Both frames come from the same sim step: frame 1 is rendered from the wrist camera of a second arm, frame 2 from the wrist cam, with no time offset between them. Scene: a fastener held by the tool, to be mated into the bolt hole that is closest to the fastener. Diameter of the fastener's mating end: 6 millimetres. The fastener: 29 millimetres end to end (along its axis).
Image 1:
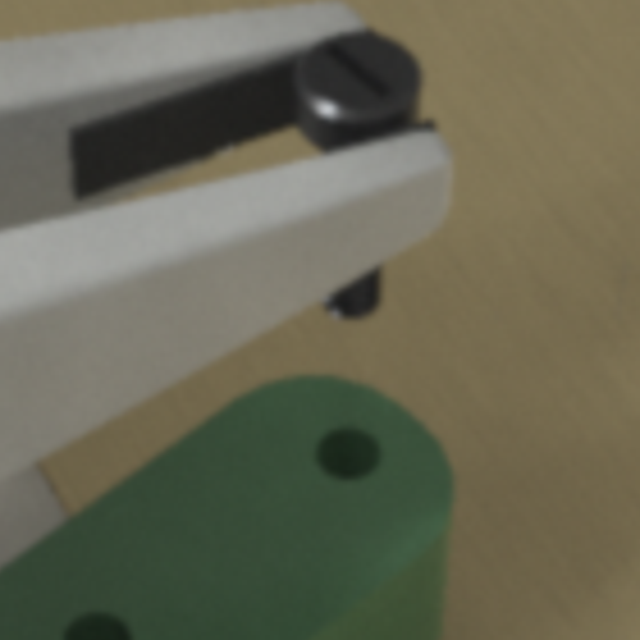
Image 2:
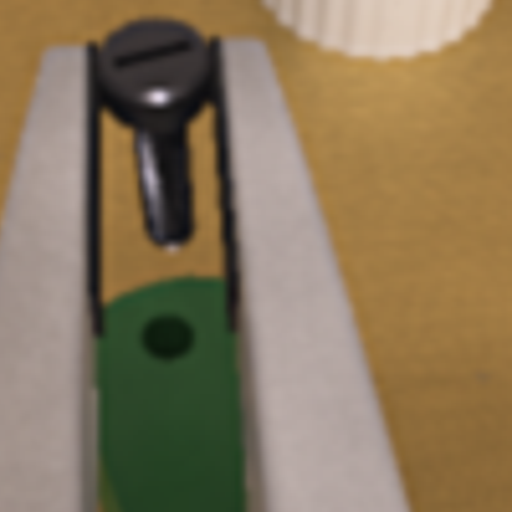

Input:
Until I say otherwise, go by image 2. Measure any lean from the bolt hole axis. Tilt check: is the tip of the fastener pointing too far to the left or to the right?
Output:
right

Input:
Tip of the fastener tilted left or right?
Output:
Right
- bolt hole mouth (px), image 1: (348, 453)
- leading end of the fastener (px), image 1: (350, 299)
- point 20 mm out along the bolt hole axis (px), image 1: (352, 325)
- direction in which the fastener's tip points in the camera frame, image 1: [0.00, 0.53, 0.85]
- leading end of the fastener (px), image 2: (170, 229)
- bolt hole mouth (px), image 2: (167, 337)
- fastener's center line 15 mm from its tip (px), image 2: (162, 144)
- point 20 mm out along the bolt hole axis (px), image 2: (164, 248)
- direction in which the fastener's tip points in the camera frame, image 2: [0.07, 0.71, 0.70]
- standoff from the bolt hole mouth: 2.49 cm
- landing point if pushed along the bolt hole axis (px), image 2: (174, 341)
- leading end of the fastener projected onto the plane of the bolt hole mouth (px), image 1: (345, 461)
